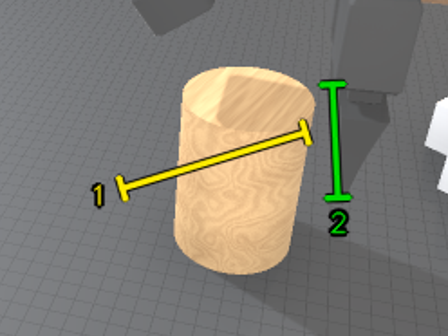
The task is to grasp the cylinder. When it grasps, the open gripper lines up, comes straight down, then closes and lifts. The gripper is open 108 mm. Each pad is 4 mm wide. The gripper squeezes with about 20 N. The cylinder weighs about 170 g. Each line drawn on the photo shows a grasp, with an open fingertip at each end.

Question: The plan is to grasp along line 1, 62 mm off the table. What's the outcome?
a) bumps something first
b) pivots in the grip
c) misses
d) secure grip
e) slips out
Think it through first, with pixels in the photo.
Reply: Open fingertips: (122, 188) and (305, 132)
Way in: clear.
The fingers overlap it by 27 mm from their tips.
Width at the pads: 62 mm
Once gripped, the pads press on it about 10° from head-on.
Weight: about 170 g
Center of mass: (238, 169), 7 mm horizontally from the middle of where it's gripped
The pads can hold that.
Answer: d
